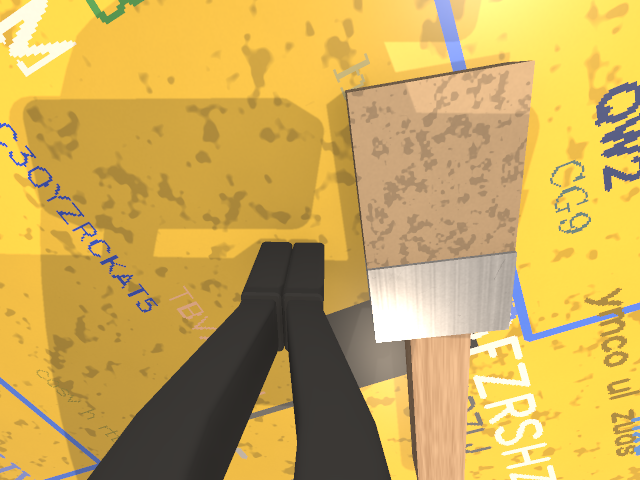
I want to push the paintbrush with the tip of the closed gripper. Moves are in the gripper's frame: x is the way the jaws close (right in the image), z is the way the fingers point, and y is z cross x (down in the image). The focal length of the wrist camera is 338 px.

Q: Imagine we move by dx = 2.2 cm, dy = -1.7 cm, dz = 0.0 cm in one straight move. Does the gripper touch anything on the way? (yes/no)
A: yes

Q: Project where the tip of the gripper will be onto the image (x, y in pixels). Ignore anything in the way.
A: [371, 215]

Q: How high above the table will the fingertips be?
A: 0.5 cm

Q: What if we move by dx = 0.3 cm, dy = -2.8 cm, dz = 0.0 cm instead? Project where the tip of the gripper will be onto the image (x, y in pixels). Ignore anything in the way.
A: [303, 177]
